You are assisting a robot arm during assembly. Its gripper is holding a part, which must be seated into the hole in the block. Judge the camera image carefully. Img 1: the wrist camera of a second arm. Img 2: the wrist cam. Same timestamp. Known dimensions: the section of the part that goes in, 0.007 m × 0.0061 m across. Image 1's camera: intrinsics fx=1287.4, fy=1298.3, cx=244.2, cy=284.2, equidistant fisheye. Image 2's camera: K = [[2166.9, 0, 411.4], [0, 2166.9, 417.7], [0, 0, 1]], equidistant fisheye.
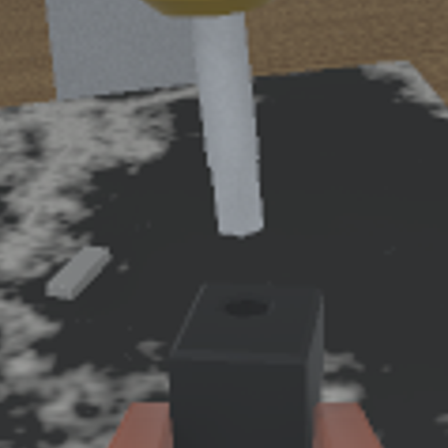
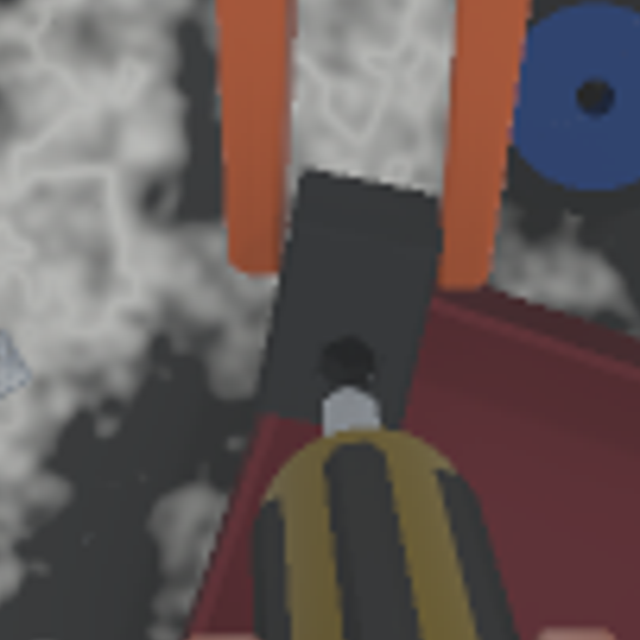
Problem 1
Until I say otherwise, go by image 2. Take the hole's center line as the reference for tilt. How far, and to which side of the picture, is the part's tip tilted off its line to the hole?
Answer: 5° to the left
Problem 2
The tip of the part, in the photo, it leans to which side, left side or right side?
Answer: left
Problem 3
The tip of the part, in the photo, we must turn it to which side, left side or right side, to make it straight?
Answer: right
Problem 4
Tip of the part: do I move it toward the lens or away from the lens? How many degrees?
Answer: Toward the lens, 4°
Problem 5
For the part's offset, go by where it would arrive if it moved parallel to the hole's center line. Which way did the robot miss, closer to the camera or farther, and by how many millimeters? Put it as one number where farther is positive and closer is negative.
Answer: +2 mm
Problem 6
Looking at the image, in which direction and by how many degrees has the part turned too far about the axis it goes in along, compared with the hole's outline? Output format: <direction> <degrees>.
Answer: counterclockwise 13
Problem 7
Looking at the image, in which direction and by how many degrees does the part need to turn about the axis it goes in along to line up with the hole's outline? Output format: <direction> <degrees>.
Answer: clockwise 13
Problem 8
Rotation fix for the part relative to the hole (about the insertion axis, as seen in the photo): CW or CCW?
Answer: CW
